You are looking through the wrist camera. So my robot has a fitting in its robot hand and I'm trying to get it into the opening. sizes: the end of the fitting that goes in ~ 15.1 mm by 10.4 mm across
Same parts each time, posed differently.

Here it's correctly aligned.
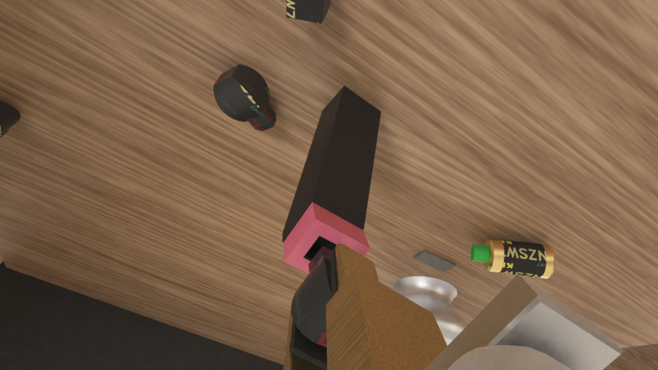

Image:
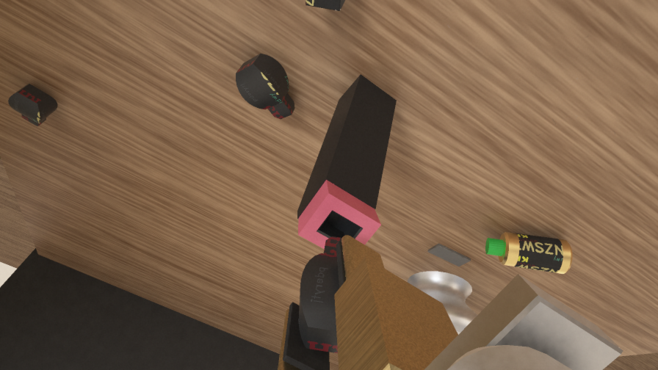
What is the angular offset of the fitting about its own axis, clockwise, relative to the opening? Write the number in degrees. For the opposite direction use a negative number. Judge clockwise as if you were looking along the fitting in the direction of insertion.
-30
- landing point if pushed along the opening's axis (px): [340, 230]

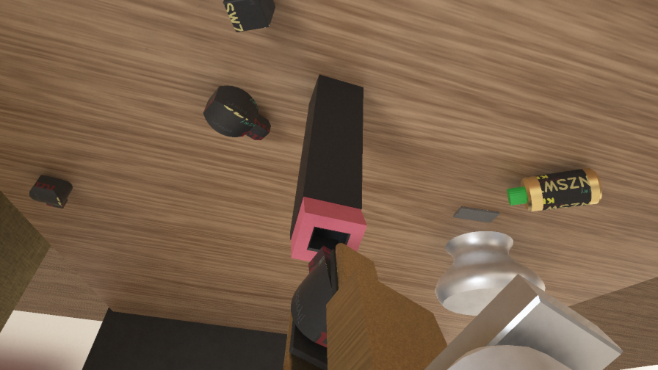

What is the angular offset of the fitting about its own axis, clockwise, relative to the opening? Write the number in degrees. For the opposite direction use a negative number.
20
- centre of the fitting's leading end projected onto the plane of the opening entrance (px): [326, 244]

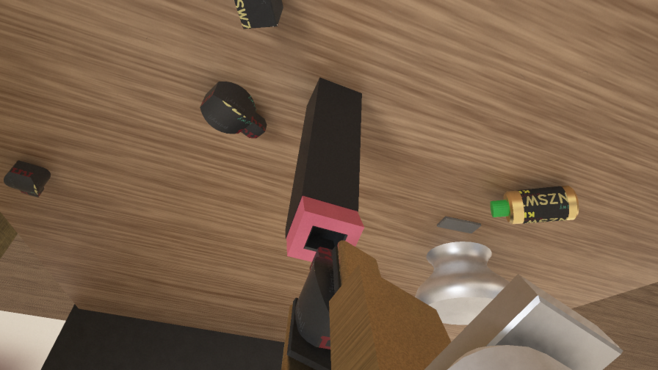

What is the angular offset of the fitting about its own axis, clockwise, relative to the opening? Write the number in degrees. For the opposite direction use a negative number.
0
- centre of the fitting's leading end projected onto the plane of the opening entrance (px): [325, 242]
